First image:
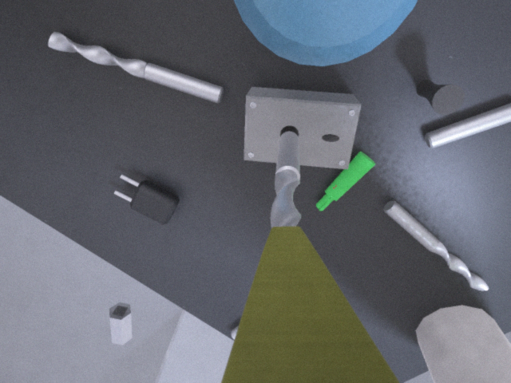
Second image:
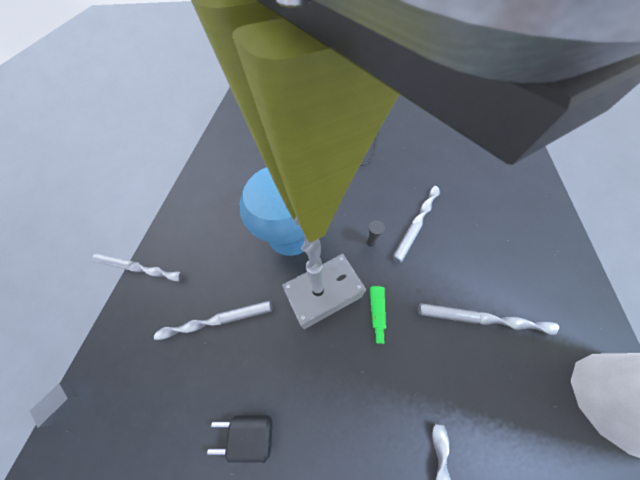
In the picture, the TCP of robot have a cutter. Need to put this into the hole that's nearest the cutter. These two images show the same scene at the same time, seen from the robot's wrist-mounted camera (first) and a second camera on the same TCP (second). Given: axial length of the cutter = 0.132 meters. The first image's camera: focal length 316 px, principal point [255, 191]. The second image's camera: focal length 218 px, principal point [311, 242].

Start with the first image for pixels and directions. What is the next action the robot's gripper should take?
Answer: It's lined up and straight, so slide it straight in.
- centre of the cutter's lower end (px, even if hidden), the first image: [289, 139]
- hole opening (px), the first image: [289, 134]
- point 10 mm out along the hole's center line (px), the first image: [289, 139]
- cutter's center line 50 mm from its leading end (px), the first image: [287, 170]
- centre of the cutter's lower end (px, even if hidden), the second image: [317, 287]
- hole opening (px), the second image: [318, 290]
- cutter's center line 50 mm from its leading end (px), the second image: [314, 269]
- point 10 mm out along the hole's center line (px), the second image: [317, 287]
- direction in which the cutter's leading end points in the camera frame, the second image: [0.07, 0.46, 0.88]
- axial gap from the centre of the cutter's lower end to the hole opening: 1.13 cm
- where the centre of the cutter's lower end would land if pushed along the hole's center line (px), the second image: [318, 290]
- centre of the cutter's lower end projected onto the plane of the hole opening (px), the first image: [289, 134]
